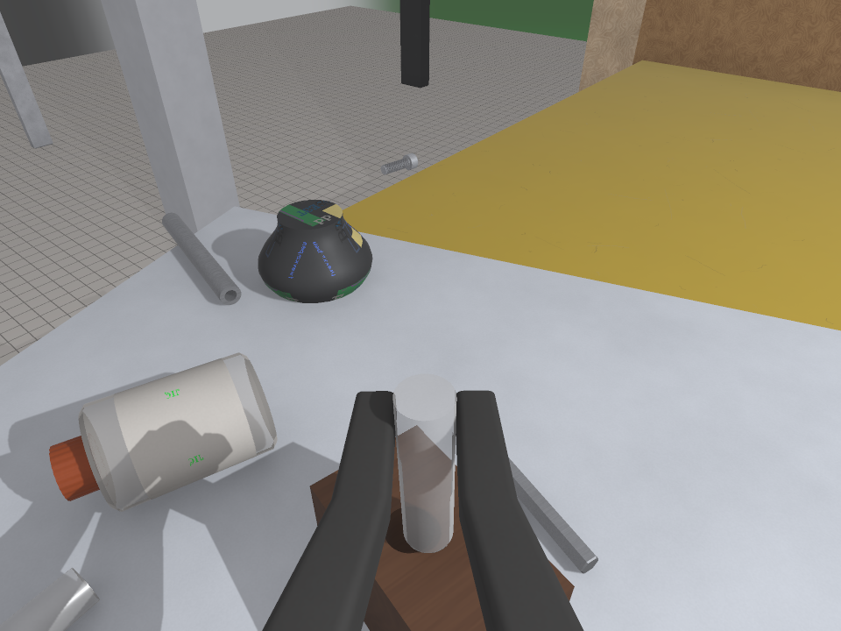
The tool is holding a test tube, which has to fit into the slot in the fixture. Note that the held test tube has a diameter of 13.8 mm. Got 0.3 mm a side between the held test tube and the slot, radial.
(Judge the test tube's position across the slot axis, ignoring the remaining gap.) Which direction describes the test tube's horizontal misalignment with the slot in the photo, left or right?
Right
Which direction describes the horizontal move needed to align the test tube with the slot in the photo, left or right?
Left
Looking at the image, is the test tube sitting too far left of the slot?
No
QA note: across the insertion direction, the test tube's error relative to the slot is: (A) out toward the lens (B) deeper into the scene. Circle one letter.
A
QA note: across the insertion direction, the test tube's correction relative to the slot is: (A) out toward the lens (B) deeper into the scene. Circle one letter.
B
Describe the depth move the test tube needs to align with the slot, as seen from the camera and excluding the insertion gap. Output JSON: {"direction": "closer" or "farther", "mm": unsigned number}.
{"direction": "farther", "mm": 2}
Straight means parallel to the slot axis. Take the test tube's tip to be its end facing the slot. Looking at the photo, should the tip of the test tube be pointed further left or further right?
It should be pointed further left.
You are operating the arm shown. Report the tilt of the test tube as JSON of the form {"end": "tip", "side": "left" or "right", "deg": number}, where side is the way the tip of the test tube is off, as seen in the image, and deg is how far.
{"end": "tip", "side": "right", "deg": 2}
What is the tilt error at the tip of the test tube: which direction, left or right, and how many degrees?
Right, 2°
